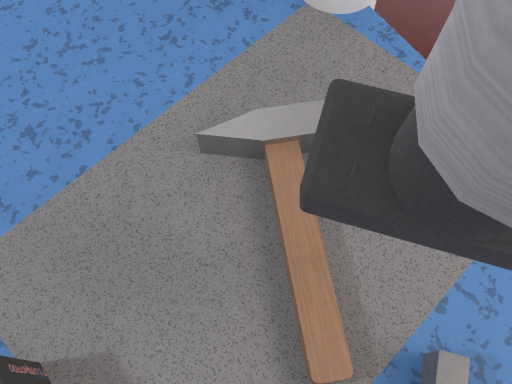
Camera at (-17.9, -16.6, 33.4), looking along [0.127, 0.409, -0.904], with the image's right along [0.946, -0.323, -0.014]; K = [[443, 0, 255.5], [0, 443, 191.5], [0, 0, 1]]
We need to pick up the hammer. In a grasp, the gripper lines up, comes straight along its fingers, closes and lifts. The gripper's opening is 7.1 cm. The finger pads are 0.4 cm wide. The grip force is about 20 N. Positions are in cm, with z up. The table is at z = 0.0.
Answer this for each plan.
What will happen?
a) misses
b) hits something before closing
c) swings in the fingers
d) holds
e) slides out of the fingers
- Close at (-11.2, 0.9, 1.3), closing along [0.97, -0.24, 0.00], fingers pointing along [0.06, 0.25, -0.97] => d
